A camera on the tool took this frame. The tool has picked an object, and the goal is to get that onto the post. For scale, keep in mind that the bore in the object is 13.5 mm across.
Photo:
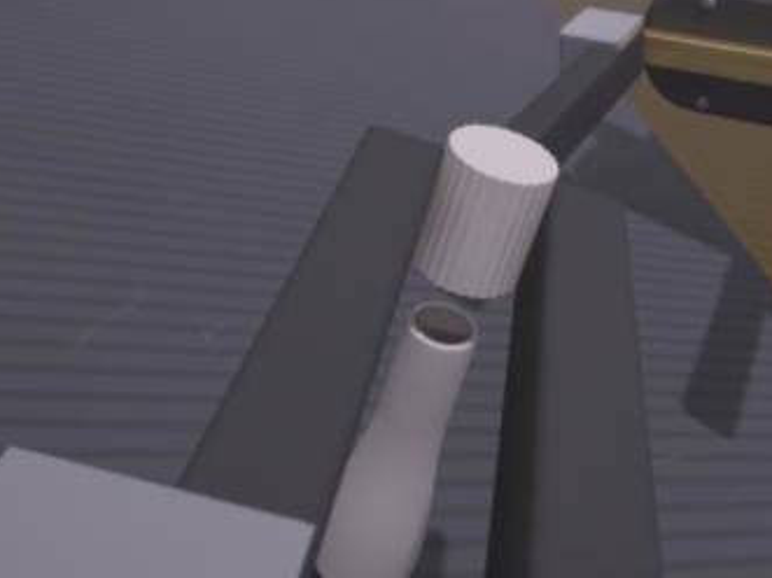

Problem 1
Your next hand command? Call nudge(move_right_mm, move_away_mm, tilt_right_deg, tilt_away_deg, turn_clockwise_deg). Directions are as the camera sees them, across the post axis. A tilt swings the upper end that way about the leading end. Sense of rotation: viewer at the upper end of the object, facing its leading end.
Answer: nudge(0.0, -0.4, 0, 0, 0)
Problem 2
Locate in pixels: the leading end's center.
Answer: (465, 262)
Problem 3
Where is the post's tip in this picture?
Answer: (443, 324)
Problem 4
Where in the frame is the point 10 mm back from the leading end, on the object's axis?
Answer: (484, 209)
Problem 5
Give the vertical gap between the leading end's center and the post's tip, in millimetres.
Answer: 11.6 mm
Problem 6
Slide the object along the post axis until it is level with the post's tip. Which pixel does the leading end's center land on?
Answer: (444, 322)
